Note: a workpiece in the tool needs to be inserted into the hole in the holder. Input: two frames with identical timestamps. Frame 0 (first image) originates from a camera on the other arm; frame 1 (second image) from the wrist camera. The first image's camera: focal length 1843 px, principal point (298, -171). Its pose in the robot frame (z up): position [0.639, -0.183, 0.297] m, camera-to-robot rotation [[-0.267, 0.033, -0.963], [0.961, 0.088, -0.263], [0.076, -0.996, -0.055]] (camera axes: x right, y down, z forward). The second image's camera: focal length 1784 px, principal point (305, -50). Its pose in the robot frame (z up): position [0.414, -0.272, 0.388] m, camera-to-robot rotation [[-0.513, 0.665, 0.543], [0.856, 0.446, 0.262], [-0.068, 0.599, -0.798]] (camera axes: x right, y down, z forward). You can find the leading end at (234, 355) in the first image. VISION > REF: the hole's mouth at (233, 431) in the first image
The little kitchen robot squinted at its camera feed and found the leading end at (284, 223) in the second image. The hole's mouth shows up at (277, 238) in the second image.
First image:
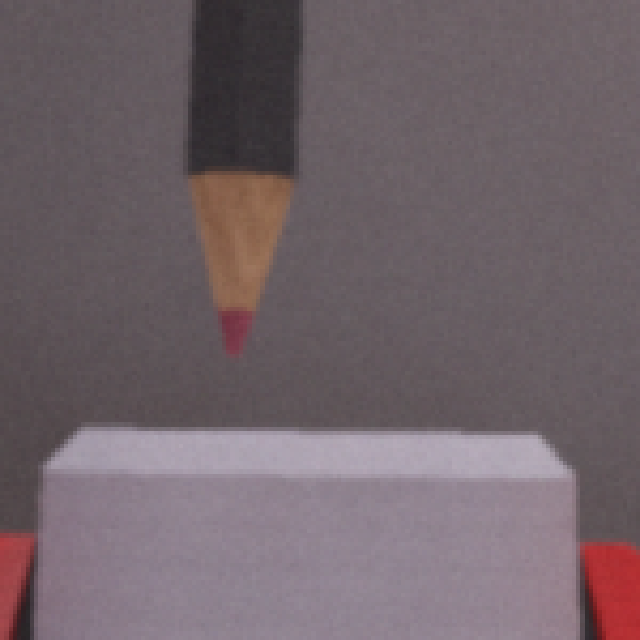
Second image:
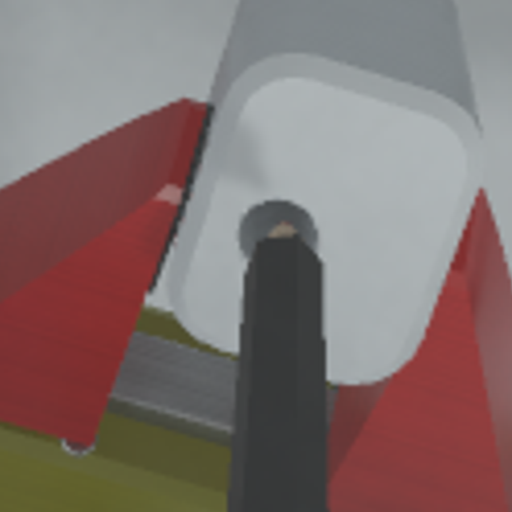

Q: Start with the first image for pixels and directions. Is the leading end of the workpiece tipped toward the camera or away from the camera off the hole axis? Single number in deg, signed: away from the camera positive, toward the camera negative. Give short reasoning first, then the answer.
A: Leading end at (234, 355)
20 mm back along its center line: (248, 32)
If it were straight, that would be at (241, 31)
The difference has a component of 0.7 px away from the camera
At about 3.21 px/mm, that's 0.7 / 3.21 = 0.2 mm
Its back end leans asin(0.2 / 20) = 1° that way, so its leading end points toward the camera
=> -1

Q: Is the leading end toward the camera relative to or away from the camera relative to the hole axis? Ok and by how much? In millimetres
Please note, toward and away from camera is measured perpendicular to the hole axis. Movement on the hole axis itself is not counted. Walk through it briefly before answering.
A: The first image: leading end at (234, 355), hole at (233, 431)
The second image: leading end at (284, 223), hole at (277, 238)
Let g be the gap along the axis, d the offset away from the first image's camera, and s the offset to the right in the first image
s ≈ -0.1 mm
In the first image it looks 4.4 mm out along the axis: 1.0 g = 4.4
In the second image it looks -1.5 mm out along the axis: 0.42 g - 0.89 d + 0.16 s = -1.5
Solving: g = 4.4 mm, d = 3.7 mm
=> away, 3.7 mm

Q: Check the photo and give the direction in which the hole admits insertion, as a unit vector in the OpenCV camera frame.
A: [-0.01, 0.95, -0.31]

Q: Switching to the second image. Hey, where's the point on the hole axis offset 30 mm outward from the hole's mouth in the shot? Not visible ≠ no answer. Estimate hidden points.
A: (264, 378)

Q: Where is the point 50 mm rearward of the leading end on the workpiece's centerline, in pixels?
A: (277, 493)

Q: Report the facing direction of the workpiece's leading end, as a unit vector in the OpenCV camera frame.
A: [0.00, -0.26, 0.96]

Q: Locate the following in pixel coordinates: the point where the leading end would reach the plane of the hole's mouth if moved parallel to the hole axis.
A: (286, 206)

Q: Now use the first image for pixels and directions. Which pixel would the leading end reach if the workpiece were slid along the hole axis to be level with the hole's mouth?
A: (232, 431)

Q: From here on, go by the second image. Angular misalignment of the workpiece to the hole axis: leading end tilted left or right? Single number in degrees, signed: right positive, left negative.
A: -1

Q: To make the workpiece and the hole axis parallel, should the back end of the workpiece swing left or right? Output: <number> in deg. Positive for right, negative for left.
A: -1
